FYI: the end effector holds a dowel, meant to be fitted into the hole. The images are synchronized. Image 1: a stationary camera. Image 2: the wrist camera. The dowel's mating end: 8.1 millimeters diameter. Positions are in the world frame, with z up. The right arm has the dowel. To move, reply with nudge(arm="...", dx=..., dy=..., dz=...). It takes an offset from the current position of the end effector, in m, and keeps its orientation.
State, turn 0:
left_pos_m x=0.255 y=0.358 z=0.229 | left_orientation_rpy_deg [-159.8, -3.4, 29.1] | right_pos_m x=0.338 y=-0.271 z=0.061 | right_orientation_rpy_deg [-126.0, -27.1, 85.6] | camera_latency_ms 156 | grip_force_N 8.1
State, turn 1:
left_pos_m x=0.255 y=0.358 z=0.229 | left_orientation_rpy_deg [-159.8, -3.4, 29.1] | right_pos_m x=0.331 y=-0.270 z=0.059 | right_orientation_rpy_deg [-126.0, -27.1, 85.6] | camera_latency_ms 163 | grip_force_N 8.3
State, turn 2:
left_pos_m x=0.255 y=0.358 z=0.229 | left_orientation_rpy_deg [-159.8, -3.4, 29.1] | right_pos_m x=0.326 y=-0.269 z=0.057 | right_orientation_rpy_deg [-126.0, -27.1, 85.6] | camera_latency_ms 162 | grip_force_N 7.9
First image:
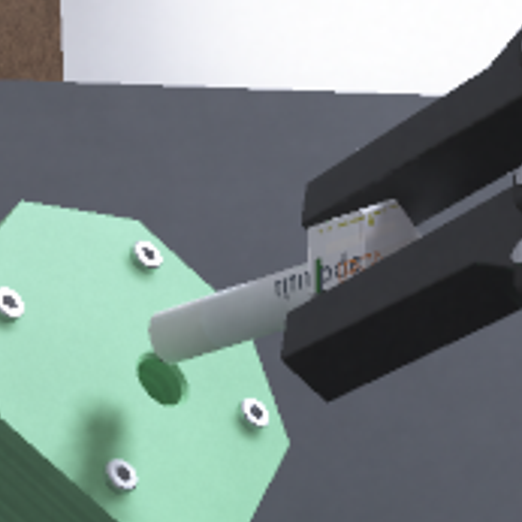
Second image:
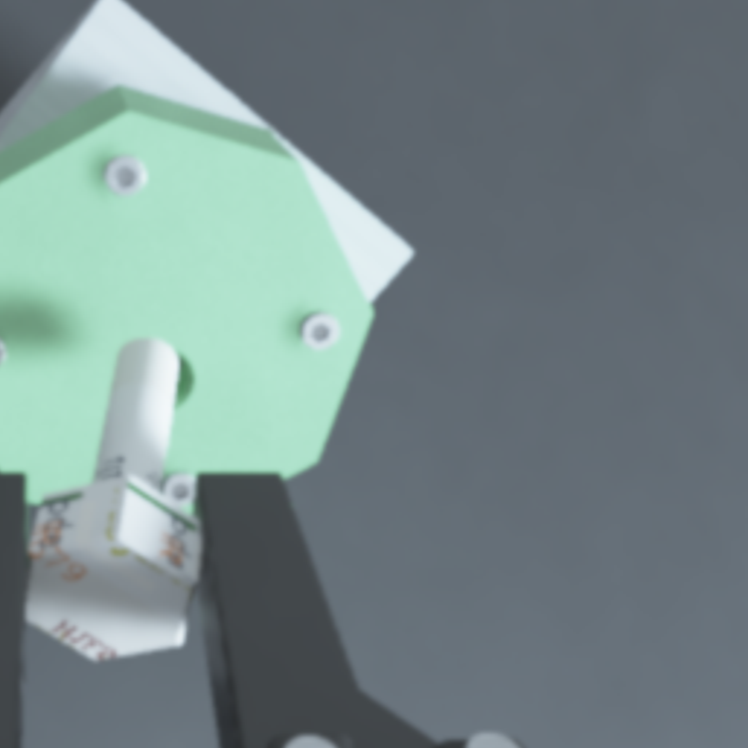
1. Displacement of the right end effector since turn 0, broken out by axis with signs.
x=-0.012 y=0.002 z=-0.004

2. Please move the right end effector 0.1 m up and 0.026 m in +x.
nudge(arm="right", dx=0.026, dy=0.000, dz=0.100)
